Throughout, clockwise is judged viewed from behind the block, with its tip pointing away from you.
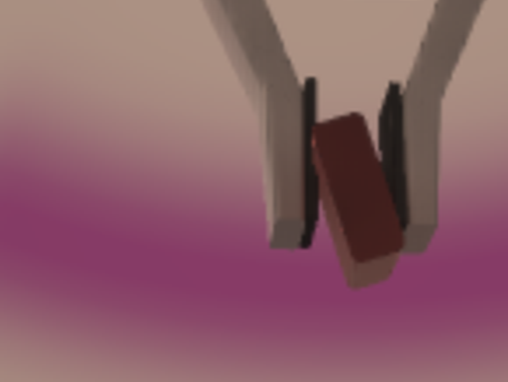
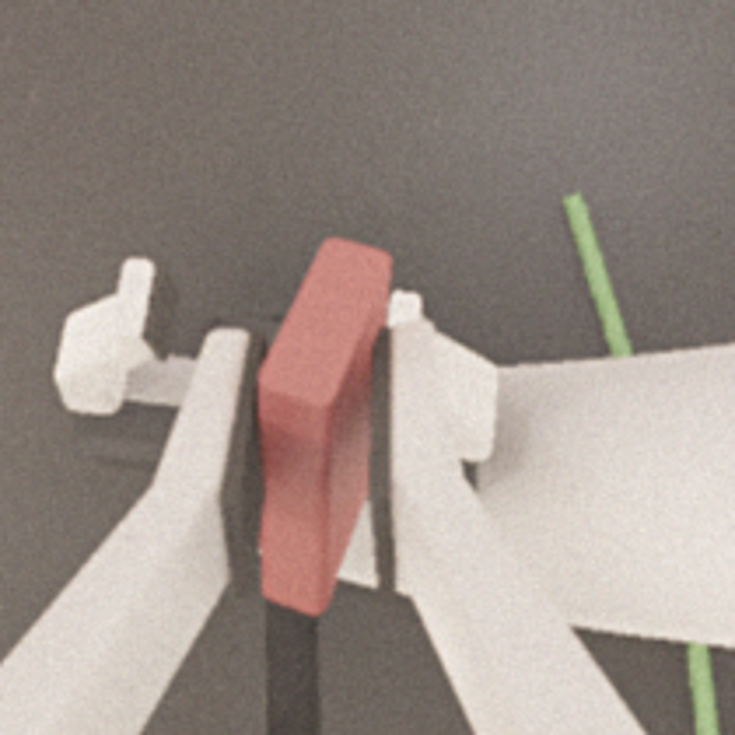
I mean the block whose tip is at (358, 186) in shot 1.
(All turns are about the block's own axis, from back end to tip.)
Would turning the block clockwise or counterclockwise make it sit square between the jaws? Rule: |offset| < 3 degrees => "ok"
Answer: counterclockwise
